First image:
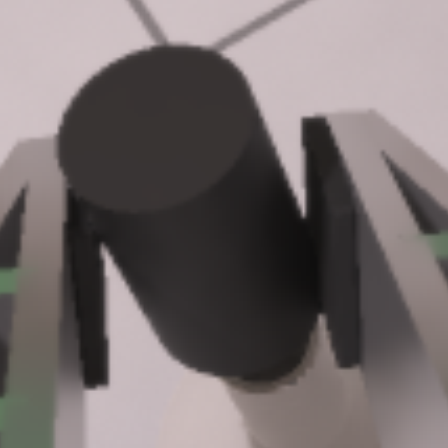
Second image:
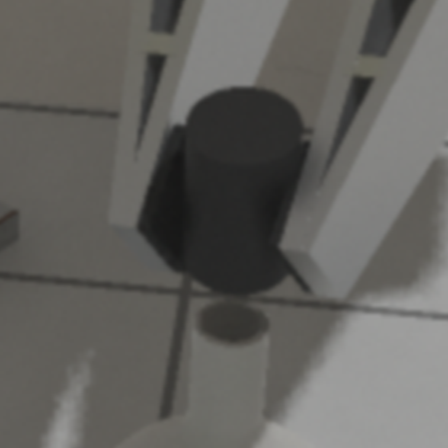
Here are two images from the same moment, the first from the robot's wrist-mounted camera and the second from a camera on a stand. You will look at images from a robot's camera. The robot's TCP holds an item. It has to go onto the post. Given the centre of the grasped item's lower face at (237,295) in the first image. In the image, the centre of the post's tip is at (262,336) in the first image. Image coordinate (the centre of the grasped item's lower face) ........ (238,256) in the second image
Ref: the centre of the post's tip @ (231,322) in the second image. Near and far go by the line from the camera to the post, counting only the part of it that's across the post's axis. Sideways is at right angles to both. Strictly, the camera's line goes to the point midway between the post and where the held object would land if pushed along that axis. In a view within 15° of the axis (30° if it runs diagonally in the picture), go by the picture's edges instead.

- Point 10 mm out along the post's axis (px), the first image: (241,295)
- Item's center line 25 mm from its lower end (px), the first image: (160,138)
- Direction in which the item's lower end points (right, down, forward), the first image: [0.33, 0.68, 0.66]
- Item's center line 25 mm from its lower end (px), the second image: (243,134)
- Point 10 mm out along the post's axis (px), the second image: (235,270)
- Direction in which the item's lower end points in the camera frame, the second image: [0.05, 0.68, 0.73]
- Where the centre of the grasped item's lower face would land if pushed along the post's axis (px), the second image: (234,319)
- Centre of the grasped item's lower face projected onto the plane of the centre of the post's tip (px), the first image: (263,345)

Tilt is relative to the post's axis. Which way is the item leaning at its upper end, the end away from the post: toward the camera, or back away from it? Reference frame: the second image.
Toward the camera

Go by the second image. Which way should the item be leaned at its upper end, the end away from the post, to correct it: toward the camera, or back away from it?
Back away from it

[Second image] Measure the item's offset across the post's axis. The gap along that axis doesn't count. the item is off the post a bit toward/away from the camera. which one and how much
away, 0.8 mm

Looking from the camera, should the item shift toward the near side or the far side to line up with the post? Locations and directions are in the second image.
Near side
